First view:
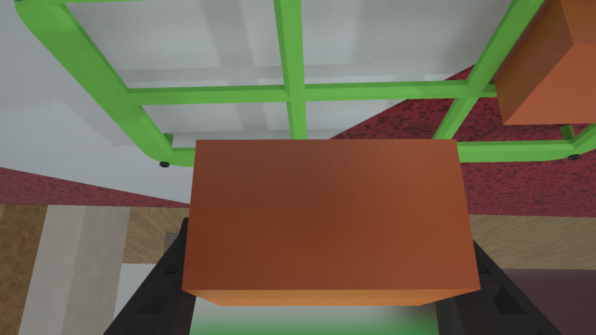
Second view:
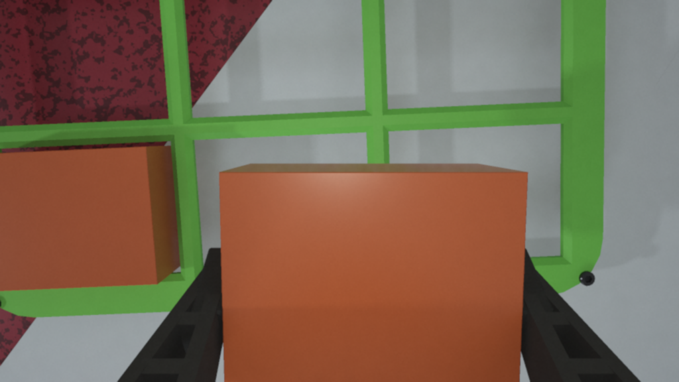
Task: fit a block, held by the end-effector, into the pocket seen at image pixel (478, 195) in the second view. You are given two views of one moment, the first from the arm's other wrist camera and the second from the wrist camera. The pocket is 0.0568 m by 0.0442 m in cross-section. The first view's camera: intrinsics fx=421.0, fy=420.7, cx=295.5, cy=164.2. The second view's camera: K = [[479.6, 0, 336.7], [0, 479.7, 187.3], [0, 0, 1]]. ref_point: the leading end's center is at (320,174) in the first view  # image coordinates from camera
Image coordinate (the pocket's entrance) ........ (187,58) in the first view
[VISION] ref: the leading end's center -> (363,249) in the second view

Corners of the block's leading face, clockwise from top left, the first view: (196,139), (456,138), (407,199), (226,199)
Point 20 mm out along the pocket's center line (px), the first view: (180,115)
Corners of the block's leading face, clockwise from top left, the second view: (250,163), (478,163), (473,332), (253,331)
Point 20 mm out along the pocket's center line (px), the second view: (499,203)
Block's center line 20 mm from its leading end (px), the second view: (368,272)
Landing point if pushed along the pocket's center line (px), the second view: (356,220)
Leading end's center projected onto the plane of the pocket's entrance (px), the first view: (317,40)
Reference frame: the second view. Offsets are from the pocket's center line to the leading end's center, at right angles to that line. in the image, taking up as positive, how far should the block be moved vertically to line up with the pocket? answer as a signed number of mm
+8.1 mm
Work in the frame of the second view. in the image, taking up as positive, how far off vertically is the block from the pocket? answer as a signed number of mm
-8.1 mm
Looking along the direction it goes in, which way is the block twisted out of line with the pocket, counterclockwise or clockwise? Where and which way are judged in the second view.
It's twisted 3° clockwise out of line.
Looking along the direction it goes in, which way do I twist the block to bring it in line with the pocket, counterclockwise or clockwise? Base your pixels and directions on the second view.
Twist it 3° counterclockwise.
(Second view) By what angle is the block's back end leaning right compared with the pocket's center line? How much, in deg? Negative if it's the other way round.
0
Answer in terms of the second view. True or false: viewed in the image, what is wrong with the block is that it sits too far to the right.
False
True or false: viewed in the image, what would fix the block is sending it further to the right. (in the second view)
True
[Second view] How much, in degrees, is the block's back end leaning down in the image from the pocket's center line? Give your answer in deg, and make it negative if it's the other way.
0
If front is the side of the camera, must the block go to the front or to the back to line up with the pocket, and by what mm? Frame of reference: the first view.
To the back, 13.2 mm.
